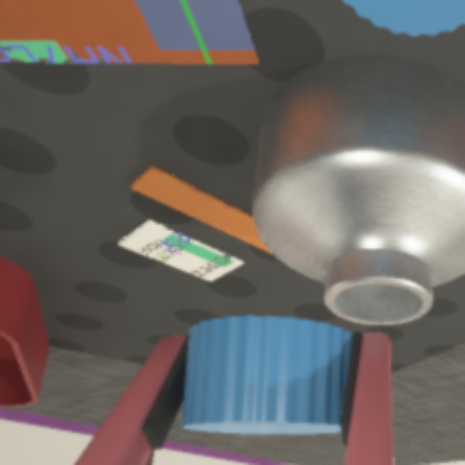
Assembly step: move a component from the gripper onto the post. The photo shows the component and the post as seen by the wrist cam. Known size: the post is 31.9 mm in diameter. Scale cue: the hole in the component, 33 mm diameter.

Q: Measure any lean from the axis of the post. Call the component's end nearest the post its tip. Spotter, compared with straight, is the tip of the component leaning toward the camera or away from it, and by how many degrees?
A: Toward the camera, 9°
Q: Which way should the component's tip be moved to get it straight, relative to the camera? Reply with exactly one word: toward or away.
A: away
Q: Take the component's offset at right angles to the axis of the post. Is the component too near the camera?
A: Yes
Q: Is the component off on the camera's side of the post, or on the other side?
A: the camera's side
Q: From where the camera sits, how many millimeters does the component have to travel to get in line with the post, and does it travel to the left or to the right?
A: 25.8 mm, to the right
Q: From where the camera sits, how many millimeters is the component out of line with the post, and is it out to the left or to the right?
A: 25.8 mm, to the left
